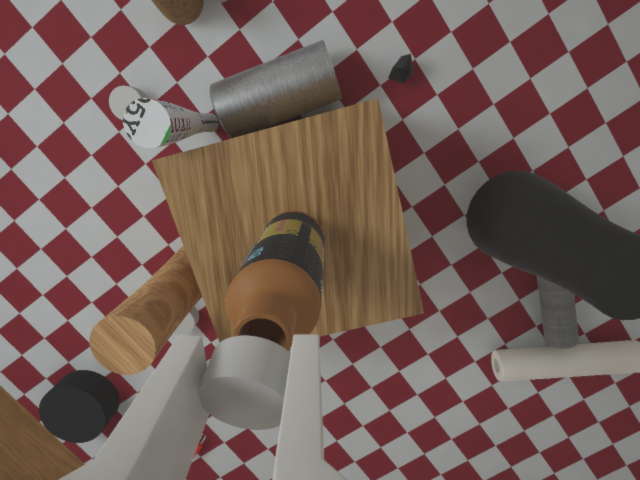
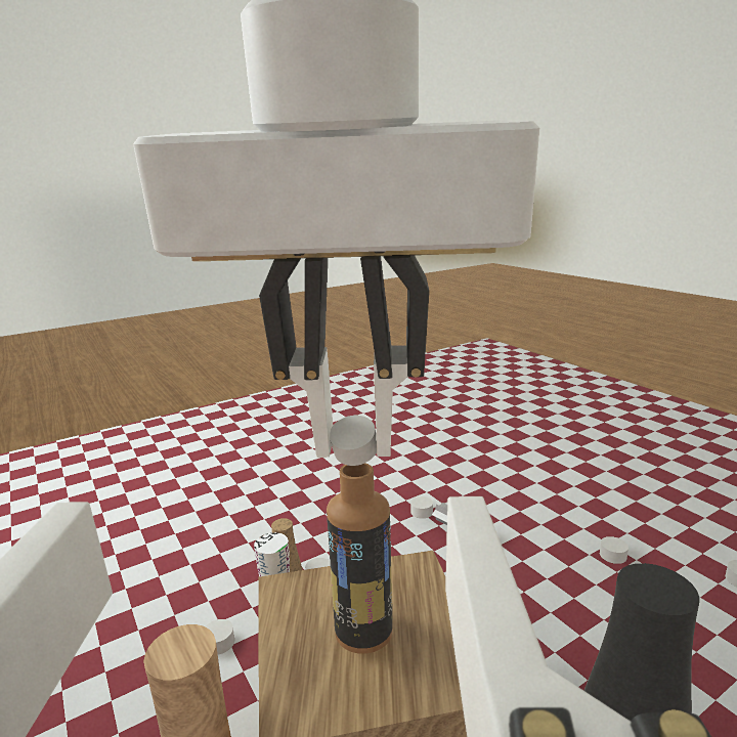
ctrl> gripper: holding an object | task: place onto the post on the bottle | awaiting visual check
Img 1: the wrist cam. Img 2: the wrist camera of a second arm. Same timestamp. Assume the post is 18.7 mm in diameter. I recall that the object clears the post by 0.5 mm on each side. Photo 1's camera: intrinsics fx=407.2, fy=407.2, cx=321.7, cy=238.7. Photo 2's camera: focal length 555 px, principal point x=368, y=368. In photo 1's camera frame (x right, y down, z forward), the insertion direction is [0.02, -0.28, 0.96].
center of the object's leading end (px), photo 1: x=255, y=363
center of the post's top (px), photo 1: x=262, y=340
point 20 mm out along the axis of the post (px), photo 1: x=249, y=378
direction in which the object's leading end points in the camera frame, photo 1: [0.13, -0.60, 0.79]
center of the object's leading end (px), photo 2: x=356, y=448
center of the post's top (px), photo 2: x=356, y=469
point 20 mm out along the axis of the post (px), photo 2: x=354, y=436
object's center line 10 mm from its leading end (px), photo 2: x=352, y=435
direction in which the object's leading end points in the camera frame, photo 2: [0.16, 0.75, 0.64]
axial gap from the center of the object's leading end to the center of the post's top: 13 mm
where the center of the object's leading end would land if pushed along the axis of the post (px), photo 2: x=357, y=469
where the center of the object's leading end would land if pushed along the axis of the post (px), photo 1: x=263, y=339
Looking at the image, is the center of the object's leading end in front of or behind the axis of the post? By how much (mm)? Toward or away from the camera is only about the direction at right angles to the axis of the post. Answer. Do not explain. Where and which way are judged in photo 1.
0 mm
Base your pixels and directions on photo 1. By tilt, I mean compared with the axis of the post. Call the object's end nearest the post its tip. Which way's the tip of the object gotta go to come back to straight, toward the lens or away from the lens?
Away
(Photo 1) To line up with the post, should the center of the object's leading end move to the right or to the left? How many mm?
0 mm
